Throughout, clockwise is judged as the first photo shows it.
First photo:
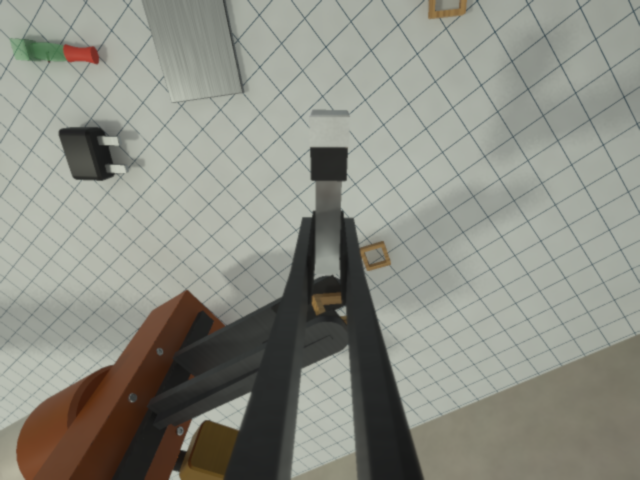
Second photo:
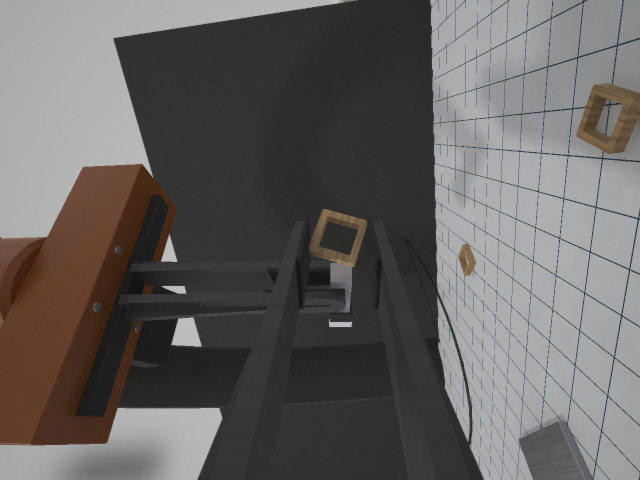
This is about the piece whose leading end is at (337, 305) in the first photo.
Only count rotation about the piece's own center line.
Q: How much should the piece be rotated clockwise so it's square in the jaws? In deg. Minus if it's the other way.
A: 17.7
